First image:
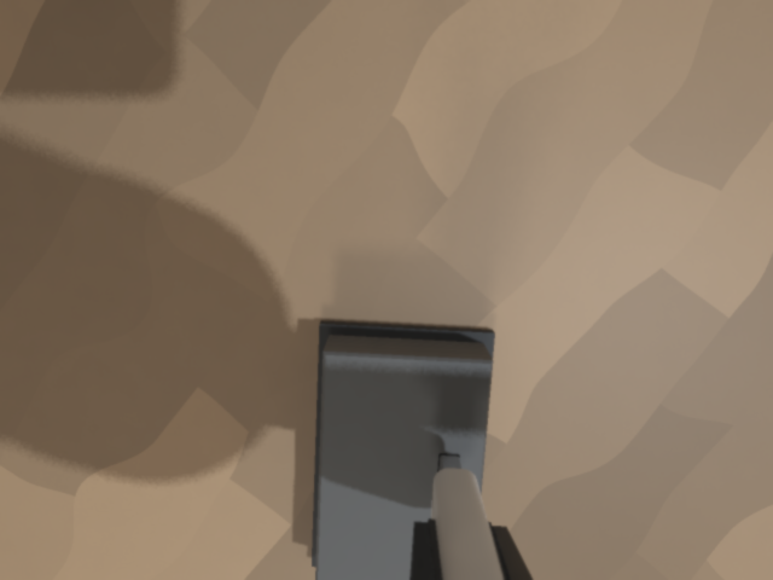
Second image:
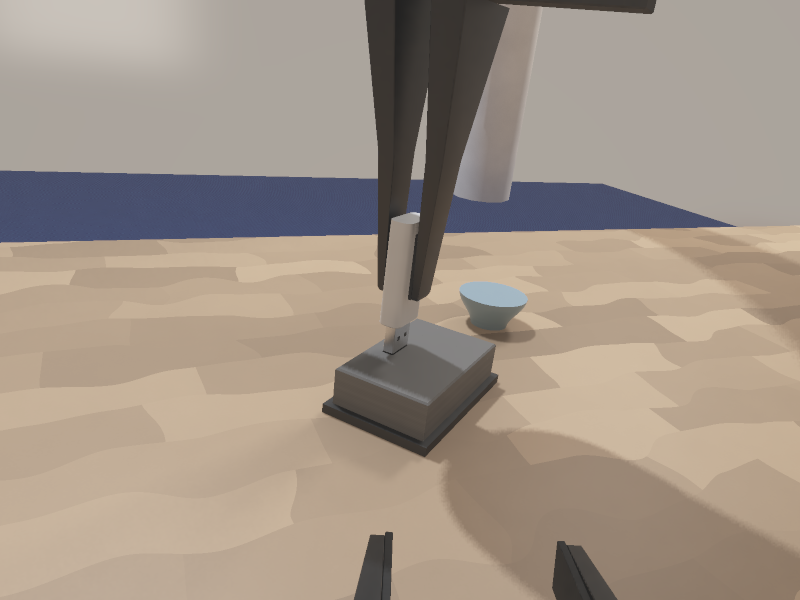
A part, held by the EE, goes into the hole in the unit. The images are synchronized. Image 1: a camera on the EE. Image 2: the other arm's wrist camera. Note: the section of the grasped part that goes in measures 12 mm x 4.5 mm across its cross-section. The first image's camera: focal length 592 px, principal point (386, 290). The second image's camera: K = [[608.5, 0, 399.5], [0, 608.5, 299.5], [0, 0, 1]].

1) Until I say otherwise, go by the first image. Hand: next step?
It's lined up and straight, so push it straight in.
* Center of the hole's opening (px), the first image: (447, 478)
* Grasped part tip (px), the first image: (447, 479)
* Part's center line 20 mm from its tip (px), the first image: (456, 529)
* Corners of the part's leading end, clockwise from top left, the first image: (440, 455), (459, 456), (455, 503), (436, 502)
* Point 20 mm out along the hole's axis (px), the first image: (456, 527)
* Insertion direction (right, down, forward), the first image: [0.01, -0.18, 0.98]
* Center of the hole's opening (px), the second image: (395, 348)
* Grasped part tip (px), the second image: (395, 347)
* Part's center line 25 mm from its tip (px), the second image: (402, 289)
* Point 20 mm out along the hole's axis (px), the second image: (400, 301)
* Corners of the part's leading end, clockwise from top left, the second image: (382, 350), (398, 340), (407, 344), (392, 354)
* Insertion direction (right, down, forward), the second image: [-0.11, 0.92, 0.37]
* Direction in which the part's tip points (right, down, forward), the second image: [-0.12, 0.92, 0.37]
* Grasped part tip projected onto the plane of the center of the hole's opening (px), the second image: (395, 347)
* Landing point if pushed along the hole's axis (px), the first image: (447, 479)
